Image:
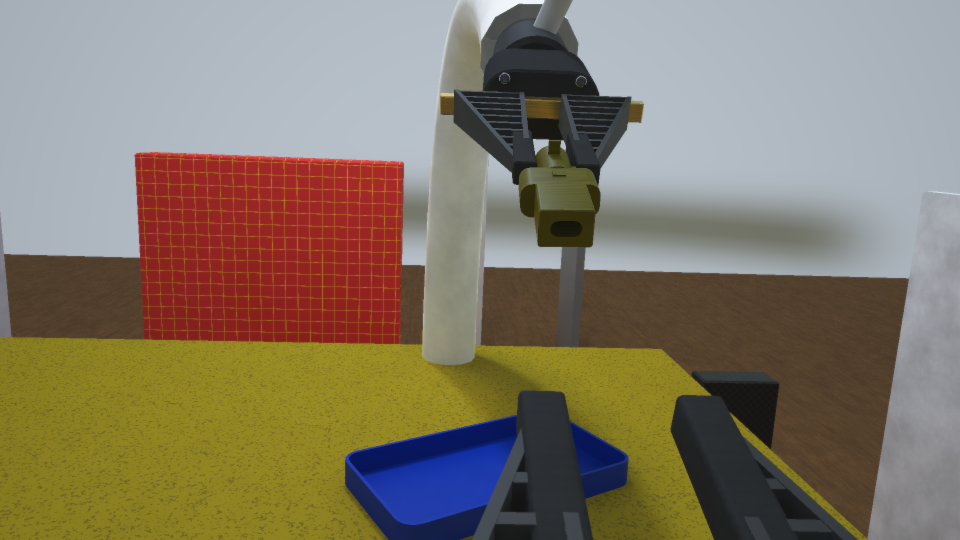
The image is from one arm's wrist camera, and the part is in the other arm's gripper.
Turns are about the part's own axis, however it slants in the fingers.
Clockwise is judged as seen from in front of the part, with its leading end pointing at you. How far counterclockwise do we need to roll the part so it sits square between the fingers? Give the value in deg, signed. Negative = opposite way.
-2
